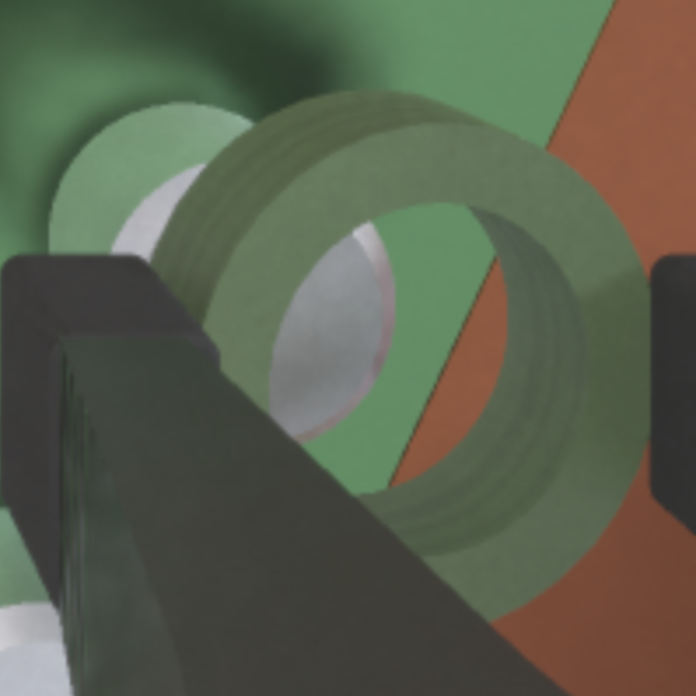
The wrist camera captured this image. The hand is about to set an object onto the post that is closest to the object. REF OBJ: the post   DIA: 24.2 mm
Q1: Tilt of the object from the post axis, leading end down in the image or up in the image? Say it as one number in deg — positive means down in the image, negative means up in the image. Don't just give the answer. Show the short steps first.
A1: Leading end at [358, 328]
10 mm back along its center line: [442, 387]
If it were straight, that would be at [421, 386]
The difference has a component of 2.3 px down in the image
At about 14.42 px/mm, that's 2.3 / 14.42 = 0.2 mm
Its rear end leans asin(0.2 / 10) = 1° that way, so its leading end points up in the image
Answer: -1

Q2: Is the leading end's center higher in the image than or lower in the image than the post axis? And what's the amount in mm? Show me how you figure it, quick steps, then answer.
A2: Leading end at [358, 328], post at [258, 315]
Gap along the axis ≈ 9.9 mm
Pushed straight on, it lands at [304, 279]
Its miss has a component of 35.2 px up in the image
Scale that way ≈ 12.52 px/mm
Offset = 35.2 / 12.52 = 2.8 mm
Answer: Higher, 2.8 mm

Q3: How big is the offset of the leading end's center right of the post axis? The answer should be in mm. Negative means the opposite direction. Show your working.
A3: Leading end at [358, 328], post at [258, 315]
Gap along the axis ≈ 9.9 mm
Pushed straight on, it lands at [304, 279]
Its miss has a component of 46.5 px right
Scale that way ≈ 12.4 px/mm
Offset = 46.5 / 12.4 = 3.8 mm
Answer: 3.8

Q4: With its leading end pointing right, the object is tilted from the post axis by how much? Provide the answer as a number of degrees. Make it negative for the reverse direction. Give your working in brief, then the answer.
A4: Leading end at [358, 328]
10 mm back along its center line: [442, 387]
If it were straight, that would be at [421, 386]
The difference has a component of 22.0 px right
At about 14.25 px/mm, that's 22.0 / 14.25 = 1.5 mm
Its rear end leans asin(1.5 / 10) = 9° that way, so its leading end points left
Answer: -9
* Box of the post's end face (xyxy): [133, 189, 382, 440]
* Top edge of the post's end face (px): [257, 189]
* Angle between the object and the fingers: 10 degrees
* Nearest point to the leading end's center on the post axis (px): [308, 366]
